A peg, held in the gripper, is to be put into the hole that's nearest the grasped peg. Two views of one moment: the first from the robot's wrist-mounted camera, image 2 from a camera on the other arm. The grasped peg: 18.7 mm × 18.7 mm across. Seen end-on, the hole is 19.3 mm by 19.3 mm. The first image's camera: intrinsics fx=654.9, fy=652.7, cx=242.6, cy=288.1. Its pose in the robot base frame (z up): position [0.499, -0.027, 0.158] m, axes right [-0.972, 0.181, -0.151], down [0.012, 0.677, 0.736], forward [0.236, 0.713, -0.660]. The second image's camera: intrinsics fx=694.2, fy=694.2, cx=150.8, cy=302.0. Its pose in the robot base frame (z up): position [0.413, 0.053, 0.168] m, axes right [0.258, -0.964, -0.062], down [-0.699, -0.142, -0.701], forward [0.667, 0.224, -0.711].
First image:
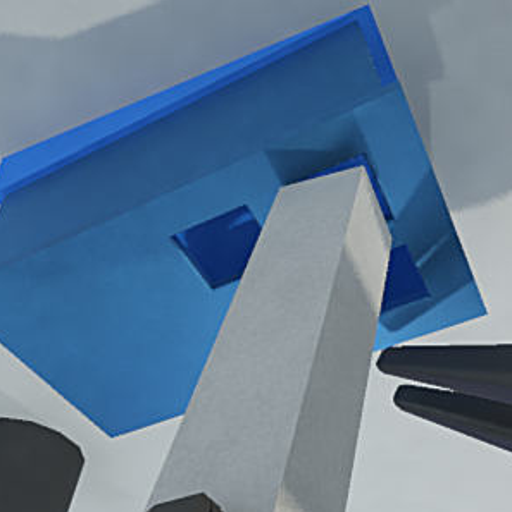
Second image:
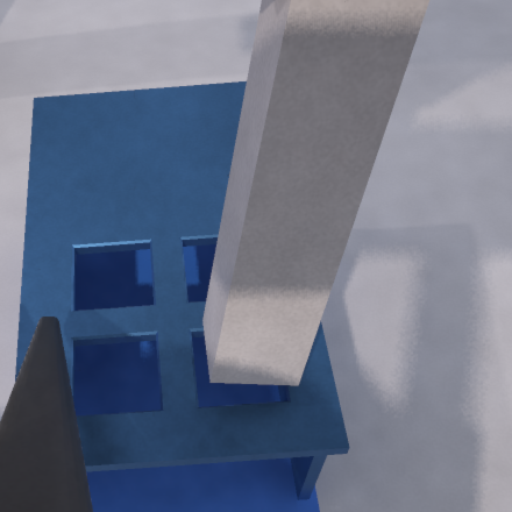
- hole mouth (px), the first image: [337, 206]
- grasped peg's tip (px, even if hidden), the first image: [336, 211]
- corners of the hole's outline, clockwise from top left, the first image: [279, 191], [363, 155], [393, 220], [314, 251]
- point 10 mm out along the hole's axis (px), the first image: [343, 234]
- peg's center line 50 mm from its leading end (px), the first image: [286, 385]
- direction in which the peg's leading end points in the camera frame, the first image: [0.26, -0.64, 0.72]
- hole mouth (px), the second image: [237, 363]
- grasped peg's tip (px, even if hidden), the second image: [247, 354]
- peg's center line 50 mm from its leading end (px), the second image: [299, 152]
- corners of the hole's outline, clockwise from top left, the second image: [191, 330], [274, 324], [287, 399], [198, 406]
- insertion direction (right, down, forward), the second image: [0.05, 0.56, 0.83]
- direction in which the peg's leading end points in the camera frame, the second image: [-0.08, 0.74, 0.67]
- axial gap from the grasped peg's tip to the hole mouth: 0.42 cm
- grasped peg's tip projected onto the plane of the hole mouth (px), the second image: [246, 363]
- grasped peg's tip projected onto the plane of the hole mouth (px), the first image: [334, 199]

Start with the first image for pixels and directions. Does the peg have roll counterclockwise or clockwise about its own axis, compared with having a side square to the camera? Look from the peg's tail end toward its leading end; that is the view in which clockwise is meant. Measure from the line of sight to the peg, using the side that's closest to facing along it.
counterclockwise

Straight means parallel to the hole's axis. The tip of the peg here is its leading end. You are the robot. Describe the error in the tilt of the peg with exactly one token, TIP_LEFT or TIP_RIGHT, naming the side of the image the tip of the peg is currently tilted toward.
TIP_RIGHT

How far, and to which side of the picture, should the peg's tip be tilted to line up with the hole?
15.0° to the left

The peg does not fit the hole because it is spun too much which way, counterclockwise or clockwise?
clockwise

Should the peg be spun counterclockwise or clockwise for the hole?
Counterclockwise

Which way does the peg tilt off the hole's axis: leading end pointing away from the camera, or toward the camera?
away

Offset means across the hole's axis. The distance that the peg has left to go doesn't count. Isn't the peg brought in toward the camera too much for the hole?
Yes

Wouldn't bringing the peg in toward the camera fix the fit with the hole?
No

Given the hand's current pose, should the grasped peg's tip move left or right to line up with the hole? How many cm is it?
right, 0.04 cm
